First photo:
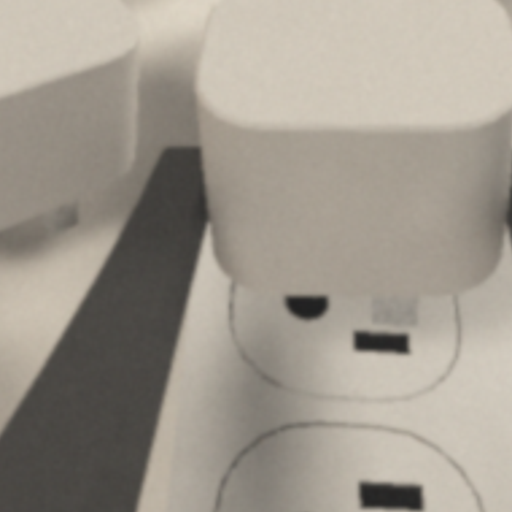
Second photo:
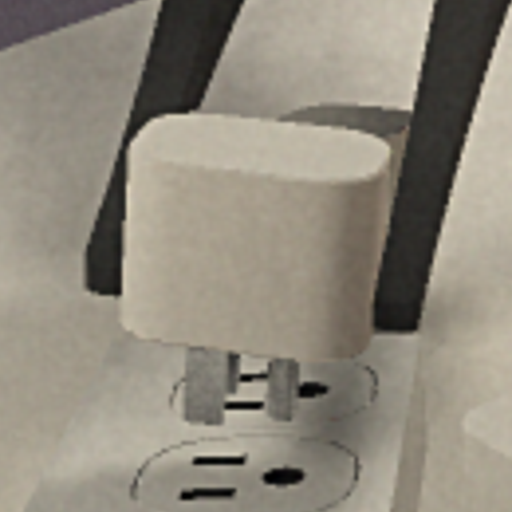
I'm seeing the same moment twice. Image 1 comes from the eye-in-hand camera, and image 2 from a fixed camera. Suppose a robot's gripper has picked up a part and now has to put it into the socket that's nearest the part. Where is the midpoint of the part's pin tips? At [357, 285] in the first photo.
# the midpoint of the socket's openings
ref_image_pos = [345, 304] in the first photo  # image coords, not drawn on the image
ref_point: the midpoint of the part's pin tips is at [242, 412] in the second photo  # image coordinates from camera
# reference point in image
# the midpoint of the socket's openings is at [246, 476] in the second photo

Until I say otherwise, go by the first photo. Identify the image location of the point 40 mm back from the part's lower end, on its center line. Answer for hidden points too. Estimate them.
[357, 66]
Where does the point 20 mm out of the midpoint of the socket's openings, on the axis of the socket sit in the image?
[364, 210]
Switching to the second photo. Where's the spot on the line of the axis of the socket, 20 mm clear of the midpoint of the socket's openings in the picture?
[236, 355]
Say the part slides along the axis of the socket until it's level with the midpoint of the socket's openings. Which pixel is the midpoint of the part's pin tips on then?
[247, 466]
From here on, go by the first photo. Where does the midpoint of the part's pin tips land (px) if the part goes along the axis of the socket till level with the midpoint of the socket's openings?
[348, 326]
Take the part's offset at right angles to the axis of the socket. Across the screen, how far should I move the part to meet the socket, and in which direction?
1.1 mm to the left
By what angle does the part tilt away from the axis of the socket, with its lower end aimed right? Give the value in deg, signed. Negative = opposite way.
8
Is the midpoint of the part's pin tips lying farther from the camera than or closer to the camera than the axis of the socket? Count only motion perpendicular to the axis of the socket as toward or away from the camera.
closer
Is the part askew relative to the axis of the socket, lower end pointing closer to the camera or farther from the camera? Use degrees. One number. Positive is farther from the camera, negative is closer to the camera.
2
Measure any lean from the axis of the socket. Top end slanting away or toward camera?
toward
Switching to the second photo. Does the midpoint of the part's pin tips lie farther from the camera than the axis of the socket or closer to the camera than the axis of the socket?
farther
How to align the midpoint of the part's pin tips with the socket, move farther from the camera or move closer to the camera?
closer
